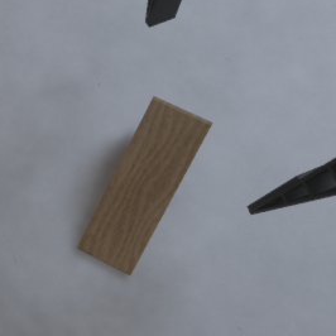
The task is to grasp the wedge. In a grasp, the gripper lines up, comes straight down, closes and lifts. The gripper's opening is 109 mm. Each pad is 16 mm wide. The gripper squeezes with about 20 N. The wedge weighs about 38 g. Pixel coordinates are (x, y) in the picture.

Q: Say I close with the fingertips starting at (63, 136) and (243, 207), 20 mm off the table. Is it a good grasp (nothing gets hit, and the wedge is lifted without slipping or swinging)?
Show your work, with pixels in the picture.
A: Way in: clear.
The fingers overlap it by 7 mm from their tips.
Width at the pads: 35 mm
Once gripped, the pads press on it about 10° from head-on.
Weight: about 38 g
Center of mass: (148, 173), 1 mm horizontally from the middle of where it's gripped
The pads can hold that.
Answer: Yes
